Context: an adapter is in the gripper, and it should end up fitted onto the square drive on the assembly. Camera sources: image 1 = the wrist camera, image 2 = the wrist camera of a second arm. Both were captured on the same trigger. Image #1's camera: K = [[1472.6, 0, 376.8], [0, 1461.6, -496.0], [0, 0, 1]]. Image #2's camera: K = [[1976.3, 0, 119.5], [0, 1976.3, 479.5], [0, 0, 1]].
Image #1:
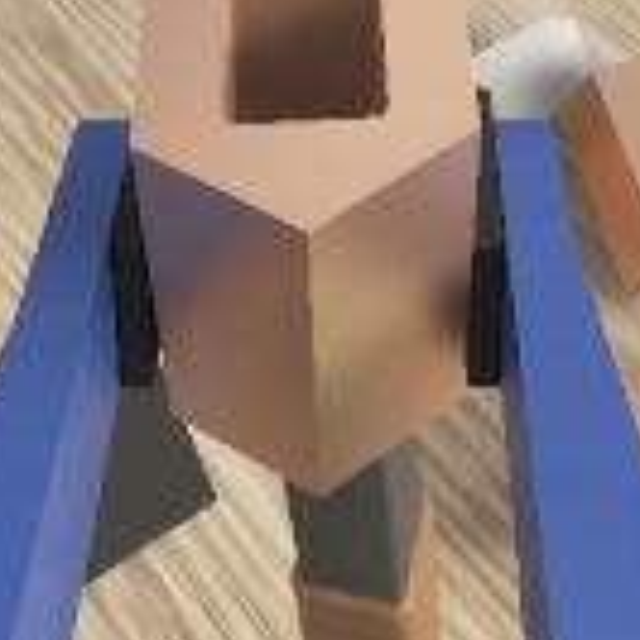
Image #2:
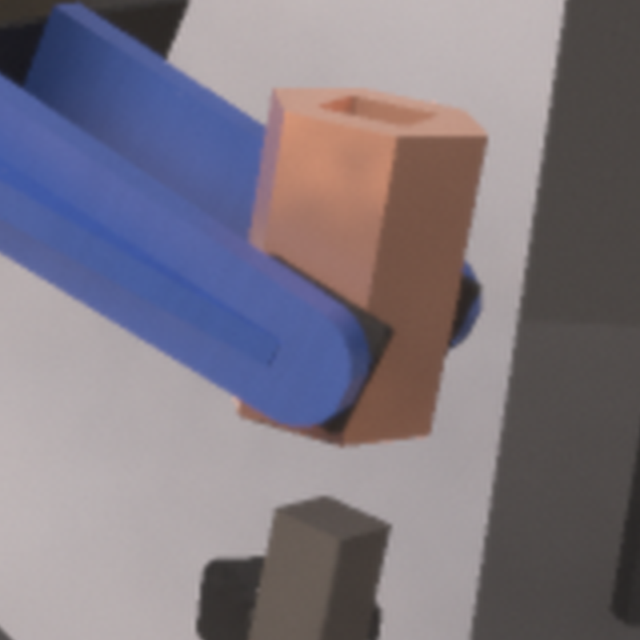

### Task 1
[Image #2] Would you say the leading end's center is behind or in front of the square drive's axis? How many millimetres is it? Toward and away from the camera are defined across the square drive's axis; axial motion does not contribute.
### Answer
2 mm behind
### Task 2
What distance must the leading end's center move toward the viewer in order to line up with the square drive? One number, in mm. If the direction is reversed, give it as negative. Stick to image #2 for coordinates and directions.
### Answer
2
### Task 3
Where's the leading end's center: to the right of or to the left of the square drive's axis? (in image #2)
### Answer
Left
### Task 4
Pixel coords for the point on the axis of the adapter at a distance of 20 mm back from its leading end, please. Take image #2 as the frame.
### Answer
x=357, y=227
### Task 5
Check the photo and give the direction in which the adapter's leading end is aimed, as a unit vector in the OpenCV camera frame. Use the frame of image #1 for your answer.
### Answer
[0.00, 0.84, 0.55]
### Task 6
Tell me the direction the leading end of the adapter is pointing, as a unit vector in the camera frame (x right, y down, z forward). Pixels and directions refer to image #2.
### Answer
[-0.12, 0.92, 0.38]
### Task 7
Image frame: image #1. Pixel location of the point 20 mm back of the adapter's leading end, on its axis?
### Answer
x=309, y=164
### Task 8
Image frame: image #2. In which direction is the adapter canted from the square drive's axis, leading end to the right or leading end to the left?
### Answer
Right
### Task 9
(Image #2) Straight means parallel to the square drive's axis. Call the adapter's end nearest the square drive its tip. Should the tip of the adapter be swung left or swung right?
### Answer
It should be swung left.
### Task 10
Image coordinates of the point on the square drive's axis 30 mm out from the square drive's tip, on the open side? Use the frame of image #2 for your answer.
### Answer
x=389, y=247
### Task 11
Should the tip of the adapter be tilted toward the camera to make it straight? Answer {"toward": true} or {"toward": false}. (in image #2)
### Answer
{"toward": true}
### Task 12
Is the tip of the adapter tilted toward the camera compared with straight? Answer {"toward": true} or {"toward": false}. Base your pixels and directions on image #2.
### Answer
{"toward": false}
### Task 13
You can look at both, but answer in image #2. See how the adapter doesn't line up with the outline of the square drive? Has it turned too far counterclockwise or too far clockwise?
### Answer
counterclockwise
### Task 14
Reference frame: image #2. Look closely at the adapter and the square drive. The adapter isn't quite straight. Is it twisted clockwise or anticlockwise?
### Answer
anticlockwise
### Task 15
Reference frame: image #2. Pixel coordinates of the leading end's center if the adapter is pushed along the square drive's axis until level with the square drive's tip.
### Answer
x=307, y=504
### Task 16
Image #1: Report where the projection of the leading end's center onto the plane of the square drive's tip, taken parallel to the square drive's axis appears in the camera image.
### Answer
x=327, y=399
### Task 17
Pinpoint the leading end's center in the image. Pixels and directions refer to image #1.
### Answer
x=316, y=323
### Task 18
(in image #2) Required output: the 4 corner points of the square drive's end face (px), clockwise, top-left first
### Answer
x=272, y=508, x=326, y=495, x=394, y=525, x=340, y=540
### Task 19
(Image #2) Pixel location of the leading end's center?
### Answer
x=326, y=408
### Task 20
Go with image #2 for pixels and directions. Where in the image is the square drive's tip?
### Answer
x=333, y=516
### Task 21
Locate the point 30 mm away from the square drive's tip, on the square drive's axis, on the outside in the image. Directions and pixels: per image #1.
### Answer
x=309, y=124
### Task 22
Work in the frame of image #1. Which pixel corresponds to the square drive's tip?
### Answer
x=338, y=352
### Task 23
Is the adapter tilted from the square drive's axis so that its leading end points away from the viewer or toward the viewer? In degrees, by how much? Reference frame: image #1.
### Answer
1° away
